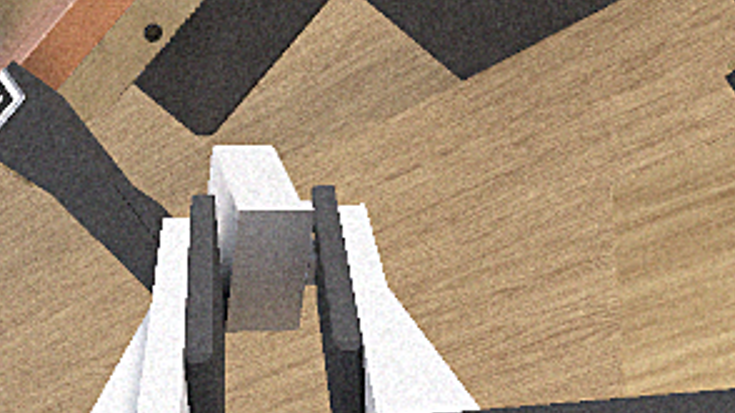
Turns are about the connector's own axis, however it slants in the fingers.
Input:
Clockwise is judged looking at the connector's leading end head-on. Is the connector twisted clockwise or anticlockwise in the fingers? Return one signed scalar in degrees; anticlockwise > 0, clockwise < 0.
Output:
10
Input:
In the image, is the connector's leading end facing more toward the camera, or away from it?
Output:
away
